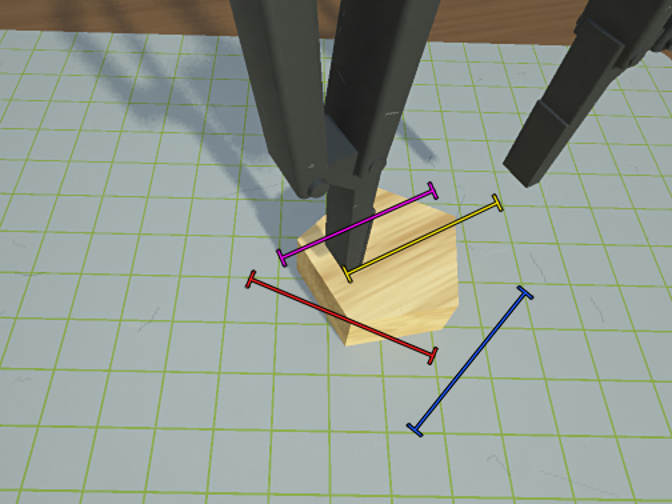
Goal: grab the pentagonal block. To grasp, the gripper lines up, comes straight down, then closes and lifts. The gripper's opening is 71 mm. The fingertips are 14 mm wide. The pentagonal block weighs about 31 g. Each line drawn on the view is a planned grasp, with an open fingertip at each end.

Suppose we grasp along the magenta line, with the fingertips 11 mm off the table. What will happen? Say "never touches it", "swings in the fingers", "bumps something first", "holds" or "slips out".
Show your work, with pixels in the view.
Open fingertips: (281, 258) and (432, 190)
Way in: clear.
The fingers overlap it by 10 mm from their tips.
Width at the pads: 46 mm
Once gripped, the pads press on it about 20° from head-on.
Weight: about 31 g
Center of mass: (380, 264), 20 mm horizontally from the middle of where it's gripped
The pads can hold that.
Answer: holds
